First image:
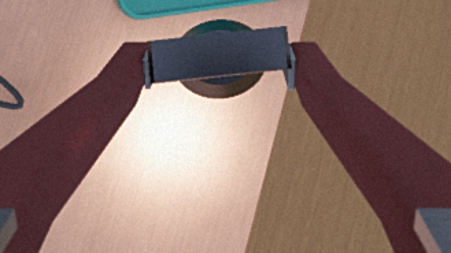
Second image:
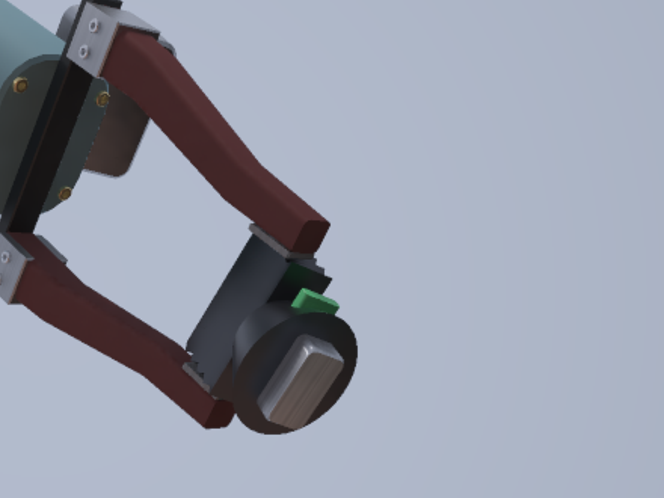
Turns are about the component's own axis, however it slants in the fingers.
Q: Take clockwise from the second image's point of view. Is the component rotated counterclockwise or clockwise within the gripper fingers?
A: Clockwise
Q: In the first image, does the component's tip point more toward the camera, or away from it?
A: Away
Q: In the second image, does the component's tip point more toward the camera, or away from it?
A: Toward
